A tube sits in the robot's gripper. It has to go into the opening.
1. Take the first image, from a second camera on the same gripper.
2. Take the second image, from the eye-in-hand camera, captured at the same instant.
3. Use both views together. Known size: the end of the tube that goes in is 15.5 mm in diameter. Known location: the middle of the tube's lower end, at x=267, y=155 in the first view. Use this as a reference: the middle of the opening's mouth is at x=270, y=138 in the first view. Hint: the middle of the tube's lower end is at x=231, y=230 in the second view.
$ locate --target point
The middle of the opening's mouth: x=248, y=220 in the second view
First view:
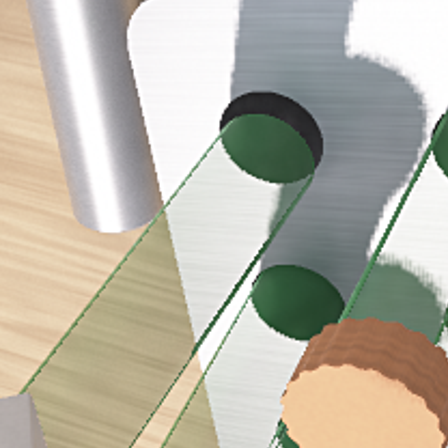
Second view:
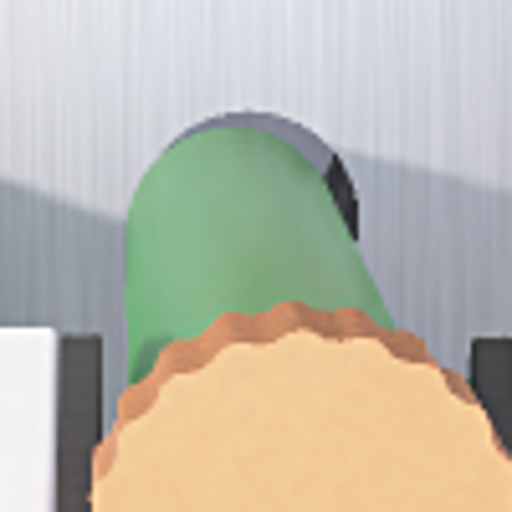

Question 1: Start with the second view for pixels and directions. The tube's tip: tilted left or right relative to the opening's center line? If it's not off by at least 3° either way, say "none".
none
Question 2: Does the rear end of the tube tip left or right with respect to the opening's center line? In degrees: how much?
right, 2°
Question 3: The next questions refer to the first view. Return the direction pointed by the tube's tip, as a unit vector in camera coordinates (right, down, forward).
[0.51, -0.66, 0.55]
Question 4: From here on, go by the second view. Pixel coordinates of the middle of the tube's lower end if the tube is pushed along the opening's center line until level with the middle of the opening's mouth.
x=231, y=224
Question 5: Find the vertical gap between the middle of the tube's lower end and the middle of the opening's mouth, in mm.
2.5 mm
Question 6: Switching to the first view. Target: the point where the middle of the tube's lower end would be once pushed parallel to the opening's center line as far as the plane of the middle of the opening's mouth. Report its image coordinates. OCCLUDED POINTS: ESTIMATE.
x=273, y=145
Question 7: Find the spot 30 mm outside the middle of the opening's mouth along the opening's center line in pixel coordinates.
x=193, y=261
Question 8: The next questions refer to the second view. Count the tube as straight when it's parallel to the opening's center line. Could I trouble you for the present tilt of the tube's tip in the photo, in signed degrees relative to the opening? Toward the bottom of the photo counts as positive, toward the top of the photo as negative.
+2°
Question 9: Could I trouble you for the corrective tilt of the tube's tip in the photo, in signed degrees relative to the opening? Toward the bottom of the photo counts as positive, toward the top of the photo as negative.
-2°
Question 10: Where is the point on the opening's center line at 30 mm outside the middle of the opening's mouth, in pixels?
x=252, y=299
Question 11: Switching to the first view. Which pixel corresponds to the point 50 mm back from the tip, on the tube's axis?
x=115, y=365
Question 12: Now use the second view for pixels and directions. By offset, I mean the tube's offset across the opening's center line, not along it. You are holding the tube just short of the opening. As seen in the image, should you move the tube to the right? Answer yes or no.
Yes
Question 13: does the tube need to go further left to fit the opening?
no
